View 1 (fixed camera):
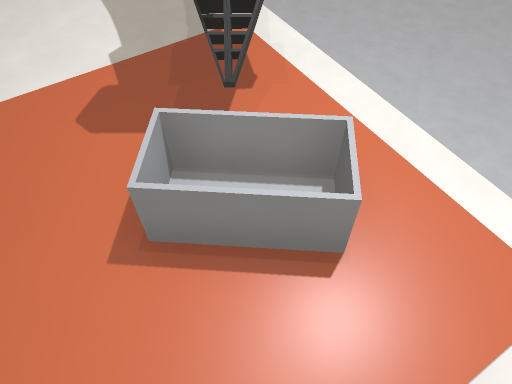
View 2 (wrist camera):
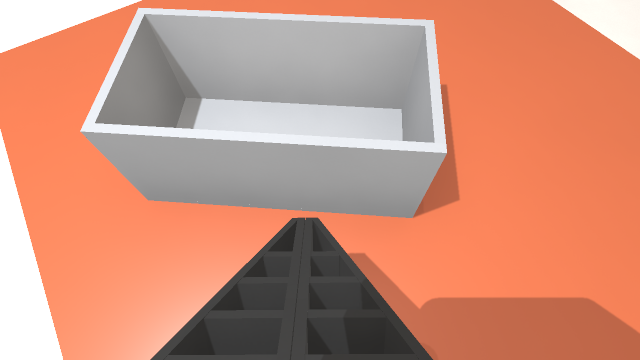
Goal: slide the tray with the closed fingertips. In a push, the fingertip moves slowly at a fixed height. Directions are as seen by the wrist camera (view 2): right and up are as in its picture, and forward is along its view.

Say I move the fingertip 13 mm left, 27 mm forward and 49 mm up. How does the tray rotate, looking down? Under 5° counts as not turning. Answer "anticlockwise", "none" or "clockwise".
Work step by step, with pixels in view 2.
The push goes from (305, 241) to (275, 104).
In view 2, it goes mostly up.
The center of mass is at (281, 124). Projected to the push's height, it's at (274, 79).
The push's line passes through the center of mass.
Pushing up, through the center of mass, slides it with almost no turn.
Answer: none

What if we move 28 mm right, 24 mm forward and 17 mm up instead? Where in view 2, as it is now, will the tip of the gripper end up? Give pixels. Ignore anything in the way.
(381, 185)

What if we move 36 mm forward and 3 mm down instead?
(309, 235)

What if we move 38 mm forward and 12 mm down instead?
(309, 255)

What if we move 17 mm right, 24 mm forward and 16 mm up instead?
(351, 189)

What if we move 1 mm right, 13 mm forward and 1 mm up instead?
(310, 231)

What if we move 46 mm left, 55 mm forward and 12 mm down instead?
(211, 247)

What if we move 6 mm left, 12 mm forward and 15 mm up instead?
(289, 192)
